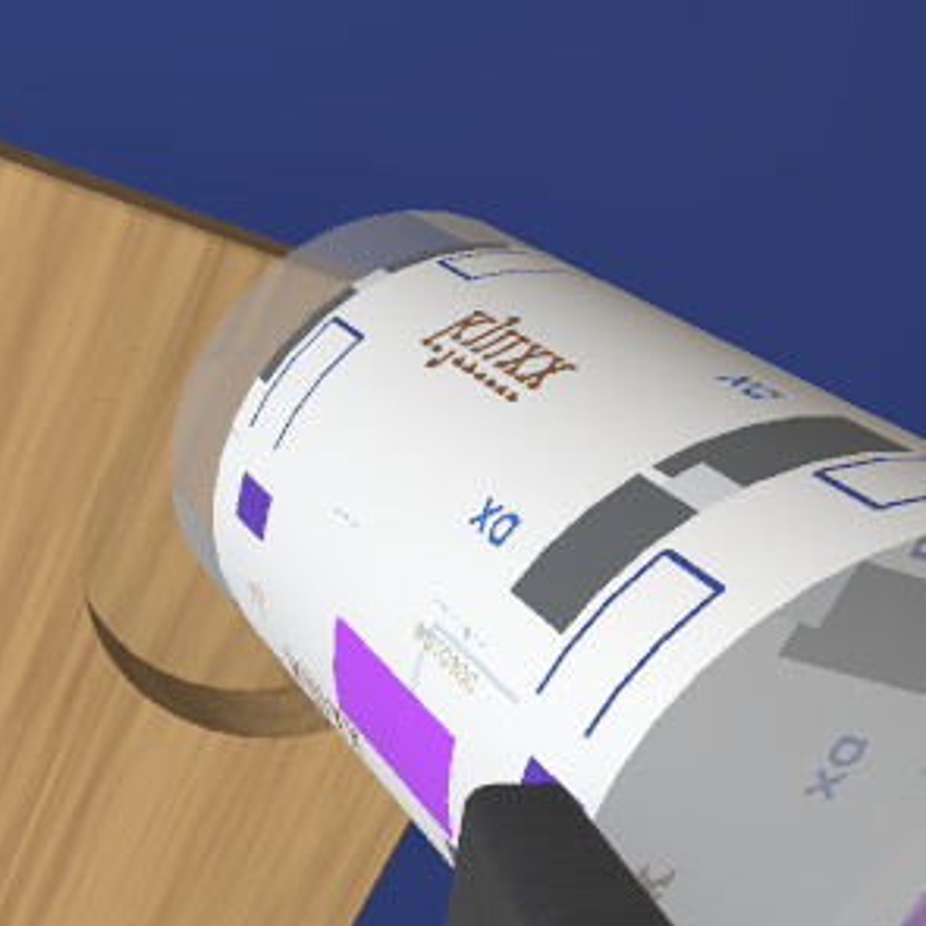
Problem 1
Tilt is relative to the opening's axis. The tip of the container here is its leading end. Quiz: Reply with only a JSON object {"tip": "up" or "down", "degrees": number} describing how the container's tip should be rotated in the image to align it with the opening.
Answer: {"tip": "down", "degrees": 3.8}

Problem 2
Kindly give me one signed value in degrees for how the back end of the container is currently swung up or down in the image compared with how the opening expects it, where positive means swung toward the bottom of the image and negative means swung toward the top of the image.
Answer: +3.8°

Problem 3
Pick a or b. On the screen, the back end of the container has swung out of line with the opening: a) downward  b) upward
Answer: a

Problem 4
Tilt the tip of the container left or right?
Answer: Right

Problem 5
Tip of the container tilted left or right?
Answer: Left

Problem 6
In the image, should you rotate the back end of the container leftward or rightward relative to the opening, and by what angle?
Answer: Leftward, 10.2°

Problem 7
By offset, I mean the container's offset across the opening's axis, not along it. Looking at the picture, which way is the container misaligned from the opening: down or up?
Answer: Up
